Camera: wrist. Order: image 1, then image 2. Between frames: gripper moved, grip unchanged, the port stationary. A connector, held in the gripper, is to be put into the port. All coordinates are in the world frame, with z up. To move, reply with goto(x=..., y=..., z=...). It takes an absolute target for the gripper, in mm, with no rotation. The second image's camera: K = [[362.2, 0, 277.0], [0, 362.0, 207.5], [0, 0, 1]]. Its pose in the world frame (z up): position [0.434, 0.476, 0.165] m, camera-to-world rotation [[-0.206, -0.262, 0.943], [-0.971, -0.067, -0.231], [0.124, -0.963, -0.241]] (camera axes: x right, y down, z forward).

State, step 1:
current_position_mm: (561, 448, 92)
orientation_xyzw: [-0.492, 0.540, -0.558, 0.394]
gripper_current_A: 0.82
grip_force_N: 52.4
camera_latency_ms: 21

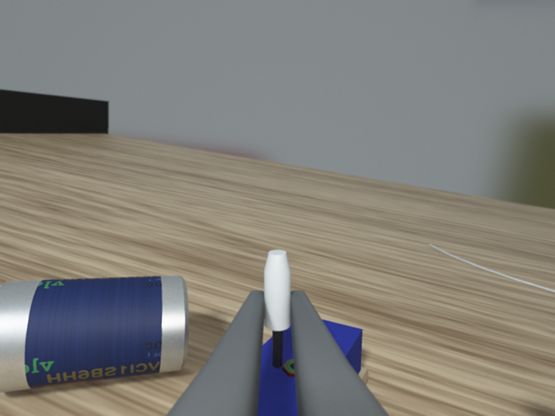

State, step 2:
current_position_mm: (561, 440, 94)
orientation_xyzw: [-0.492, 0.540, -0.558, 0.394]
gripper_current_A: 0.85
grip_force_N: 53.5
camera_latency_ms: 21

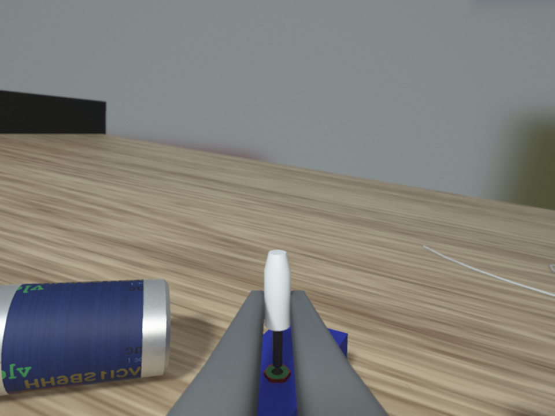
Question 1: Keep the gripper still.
goto(x=561, y=440, z=94)

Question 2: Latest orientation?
[-0.492, 0.540, -0.558, 0.394]

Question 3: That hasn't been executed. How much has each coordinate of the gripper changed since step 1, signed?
(0, -8, 2)

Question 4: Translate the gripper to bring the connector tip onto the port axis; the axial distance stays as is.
goto(x=561, y=440, z=94)
